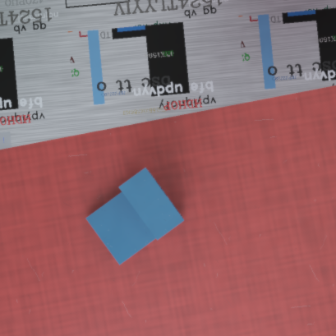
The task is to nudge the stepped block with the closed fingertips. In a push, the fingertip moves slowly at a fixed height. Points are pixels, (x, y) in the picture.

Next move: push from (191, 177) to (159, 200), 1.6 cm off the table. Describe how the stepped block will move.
It slides along with almost no turn.
